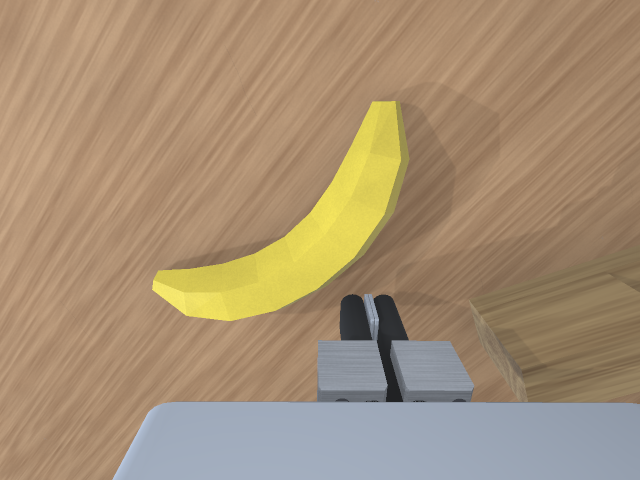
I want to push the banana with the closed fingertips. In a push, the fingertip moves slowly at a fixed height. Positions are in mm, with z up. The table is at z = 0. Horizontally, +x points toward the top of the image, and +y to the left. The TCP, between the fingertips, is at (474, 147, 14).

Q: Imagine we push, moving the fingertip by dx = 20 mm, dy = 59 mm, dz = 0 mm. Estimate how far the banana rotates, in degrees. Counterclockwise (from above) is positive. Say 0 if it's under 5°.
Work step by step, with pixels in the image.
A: The push goes from (366, 315) to (241, 280).
In the image, it goes mostly left.
The center of mass is at (295, 248).
The push's line passes below the center of mass.
Pushing left, below the center of mass, turns it clockwise.
Answer: -28

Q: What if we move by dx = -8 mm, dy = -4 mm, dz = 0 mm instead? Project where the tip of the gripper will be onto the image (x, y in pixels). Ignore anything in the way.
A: (374, 327)

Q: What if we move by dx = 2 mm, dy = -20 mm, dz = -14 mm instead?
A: (402, 296)

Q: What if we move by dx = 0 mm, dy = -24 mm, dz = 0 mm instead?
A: (416, 314)

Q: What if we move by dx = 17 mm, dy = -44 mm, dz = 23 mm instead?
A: (484, 310)
